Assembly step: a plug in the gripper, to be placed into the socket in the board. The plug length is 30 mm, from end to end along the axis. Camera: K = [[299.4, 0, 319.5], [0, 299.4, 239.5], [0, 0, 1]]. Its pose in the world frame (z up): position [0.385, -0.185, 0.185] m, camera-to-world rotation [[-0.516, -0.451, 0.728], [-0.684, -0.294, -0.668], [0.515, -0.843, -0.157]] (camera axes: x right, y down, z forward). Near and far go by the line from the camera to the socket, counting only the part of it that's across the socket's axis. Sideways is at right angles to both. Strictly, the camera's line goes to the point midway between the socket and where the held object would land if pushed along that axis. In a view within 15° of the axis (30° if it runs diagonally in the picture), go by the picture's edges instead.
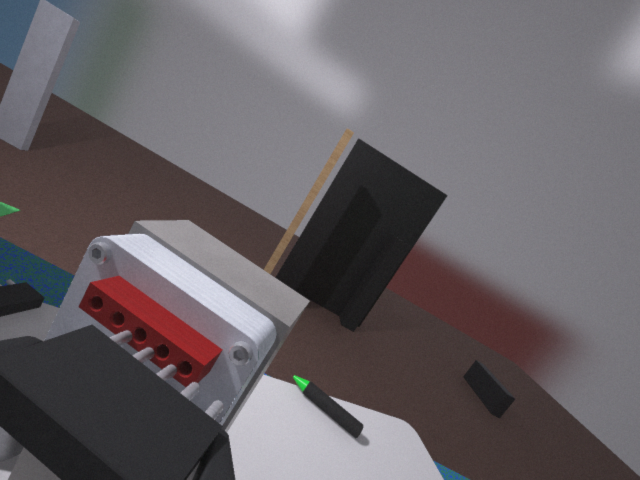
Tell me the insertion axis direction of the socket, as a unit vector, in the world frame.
[0.66, -0.76, 0.00]
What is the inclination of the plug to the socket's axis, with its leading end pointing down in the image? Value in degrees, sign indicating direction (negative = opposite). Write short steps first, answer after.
Leading end at (171, 370)
20 mm back along its center line: (108, 415)
If it were straight, that would be at (107, 418)
The difference has a component of 2.1 px up in the image
At about 4.85 px/mm, that's 2.1 / 4.85 = 0.4 mm
Its tail end leans asin(0.4 / 20) = 1° that way, so its leading end points down in the image
Final answer: 1
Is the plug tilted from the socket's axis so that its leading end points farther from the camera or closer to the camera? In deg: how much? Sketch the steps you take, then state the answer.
If it were straight, the plug would be seen about 44° from end-on
It's seen about 42° from end-on
Its tail end leans 44 - 42 = 2° closer to the camera, so its leading end points farther from the camera
Final answer: farther, 2°
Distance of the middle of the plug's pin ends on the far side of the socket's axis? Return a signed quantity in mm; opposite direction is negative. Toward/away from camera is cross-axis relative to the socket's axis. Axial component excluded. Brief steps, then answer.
Leading end at (171, 370), socket at (139, 335)
Gap along the axis ≈ 0.3 mm
Pushed straight in, it lands at (172, 369)
Its miss has a component of 11.5 px closer to the camera
Scale that way ≈ 3.11 px/mm
Offset = 11.5 / 3.11 = 3.7 mm
Final answer: -3.7
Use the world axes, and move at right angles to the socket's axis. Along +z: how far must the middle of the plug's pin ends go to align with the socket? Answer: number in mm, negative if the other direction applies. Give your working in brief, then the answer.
Move down in the image ≈ -12.9 mm, along [-0.68, -0.59, -0.44]
Move farther from the camera ≈ 3.7 mm, along [0.33, 0.29, -0.90]
z: -12.9 × -0.44 + 3.7 × -0.9 = 2.3 mm
Final answer: 2.3
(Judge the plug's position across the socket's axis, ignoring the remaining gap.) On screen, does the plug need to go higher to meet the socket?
Yes
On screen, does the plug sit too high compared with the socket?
No
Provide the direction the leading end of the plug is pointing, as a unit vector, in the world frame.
[0.65, -0.76, -0.03]
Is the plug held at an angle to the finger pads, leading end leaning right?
yes
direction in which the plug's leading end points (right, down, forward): [0.17, -0.04, 0.99]
